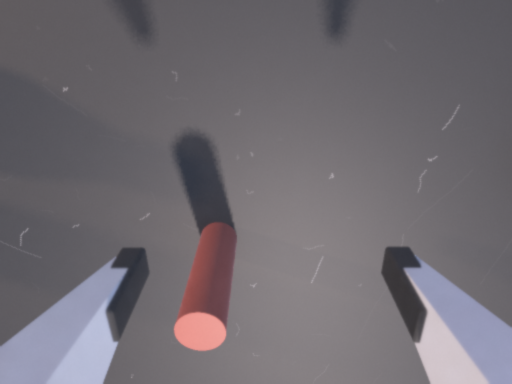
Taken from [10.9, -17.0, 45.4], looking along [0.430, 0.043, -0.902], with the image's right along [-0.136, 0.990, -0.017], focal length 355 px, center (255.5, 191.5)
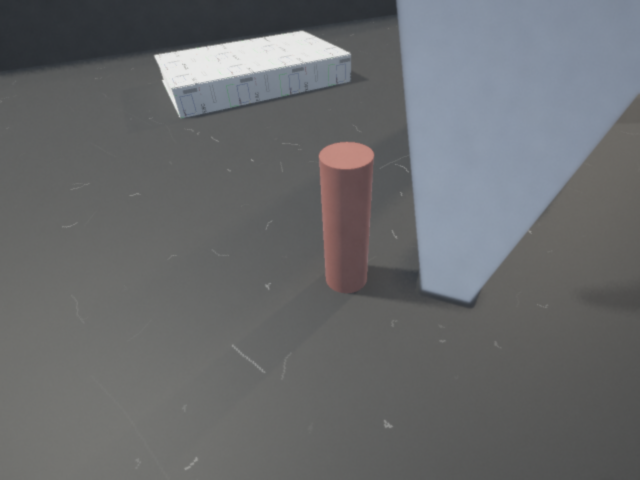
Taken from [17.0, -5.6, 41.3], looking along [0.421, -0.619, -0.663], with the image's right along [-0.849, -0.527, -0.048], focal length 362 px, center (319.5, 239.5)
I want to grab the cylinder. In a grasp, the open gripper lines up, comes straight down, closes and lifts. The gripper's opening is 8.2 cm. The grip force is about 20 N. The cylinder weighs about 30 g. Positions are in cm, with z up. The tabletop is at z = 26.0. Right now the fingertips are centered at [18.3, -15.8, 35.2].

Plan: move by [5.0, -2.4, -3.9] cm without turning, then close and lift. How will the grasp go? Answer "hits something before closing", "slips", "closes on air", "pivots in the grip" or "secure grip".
secure grip
